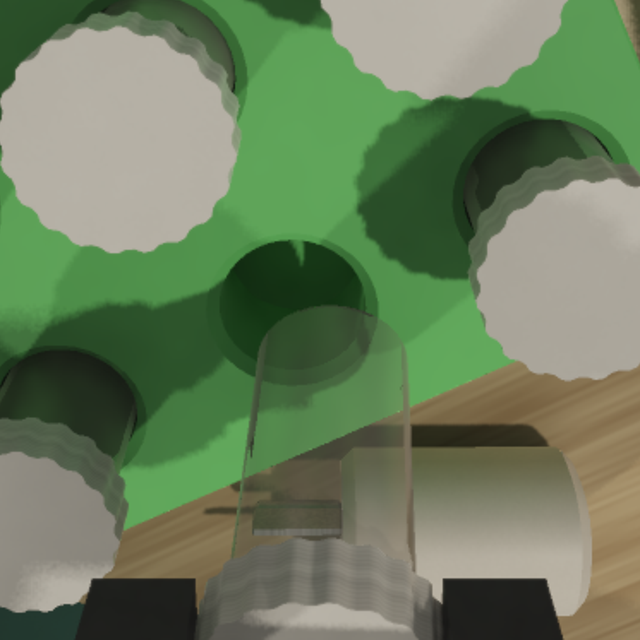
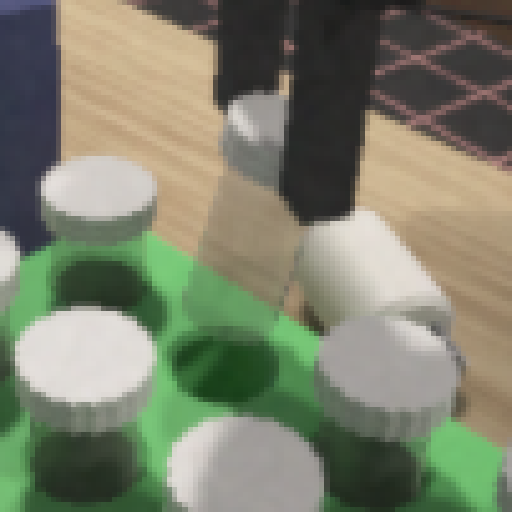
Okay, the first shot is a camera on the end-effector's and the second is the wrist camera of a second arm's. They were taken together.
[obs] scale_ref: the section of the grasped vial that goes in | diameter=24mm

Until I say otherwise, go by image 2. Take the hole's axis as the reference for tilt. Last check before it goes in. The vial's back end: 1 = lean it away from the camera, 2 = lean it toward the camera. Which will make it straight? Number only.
2
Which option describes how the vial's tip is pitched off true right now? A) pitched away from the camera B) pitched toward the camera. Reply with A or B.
B
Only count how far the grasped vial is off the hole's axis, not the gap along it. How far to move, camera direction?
7.5 mm toward the camera.
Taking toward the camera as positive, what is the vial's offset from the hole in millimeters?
-7.5 mm
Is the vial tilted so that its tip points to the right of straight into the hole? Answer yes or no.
no
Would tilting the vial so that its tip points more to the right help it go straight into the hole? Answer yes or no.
yes
